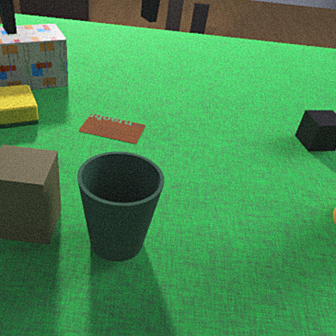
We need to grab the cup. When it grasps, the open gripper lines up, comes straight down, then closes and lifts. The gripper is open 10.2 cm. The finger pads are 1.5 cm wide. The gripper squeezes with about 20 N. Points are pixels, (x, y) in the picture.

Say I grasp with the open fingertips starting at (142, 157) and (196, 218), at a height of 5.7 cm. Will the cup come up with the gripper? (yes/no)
no
